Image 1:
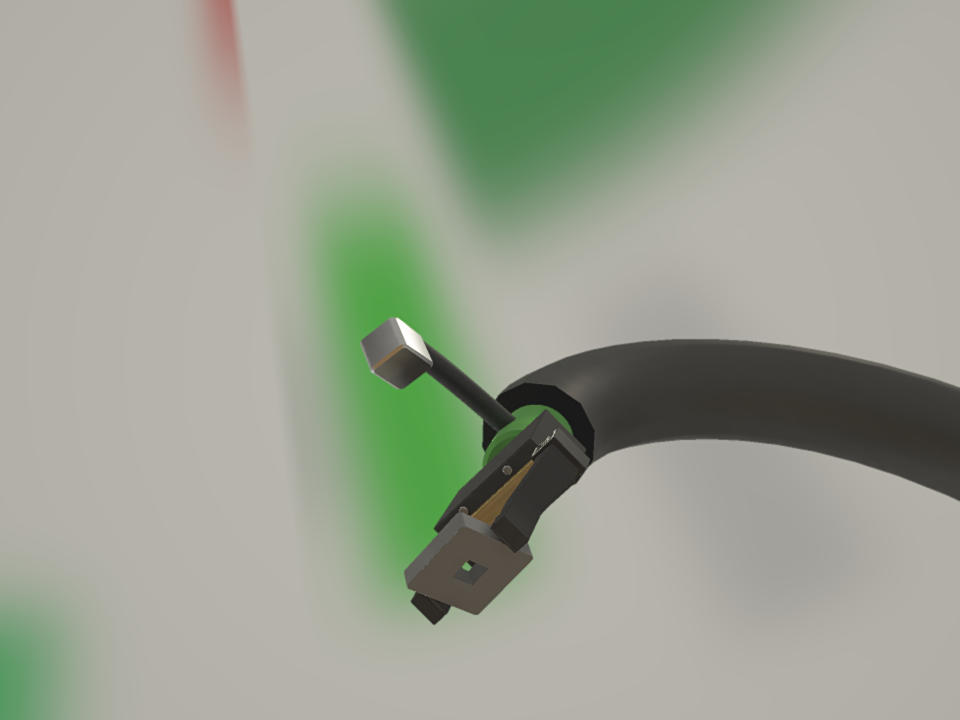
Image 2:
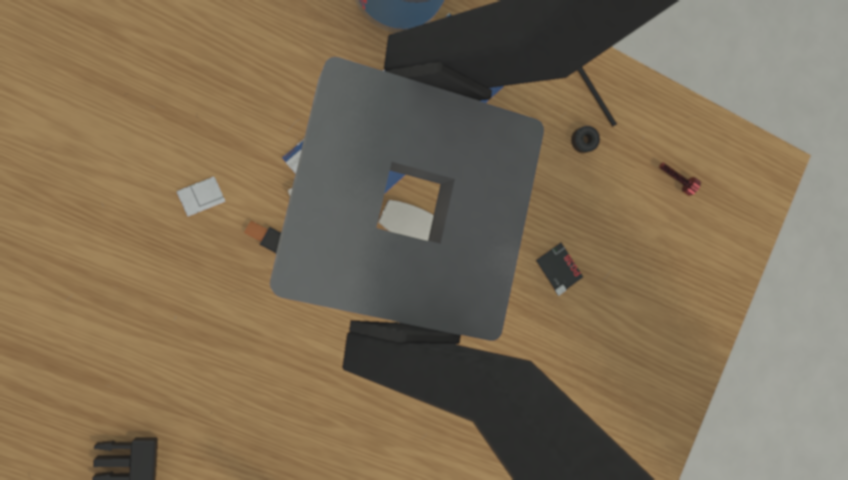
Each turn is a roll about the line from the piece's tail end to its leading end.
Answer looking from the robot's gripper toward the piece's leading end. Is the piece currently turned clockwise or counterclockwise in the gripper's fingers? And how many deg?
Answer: 5 degrees clockwise
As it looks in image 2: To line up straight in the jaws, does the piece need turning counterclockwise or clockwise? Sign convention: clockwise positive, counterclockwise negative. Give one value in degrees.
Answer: -5
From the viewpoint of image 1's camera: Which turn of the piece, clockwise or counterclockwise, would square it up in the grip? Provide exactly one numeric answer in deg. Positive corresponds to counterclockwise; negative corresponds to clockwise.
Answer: -5
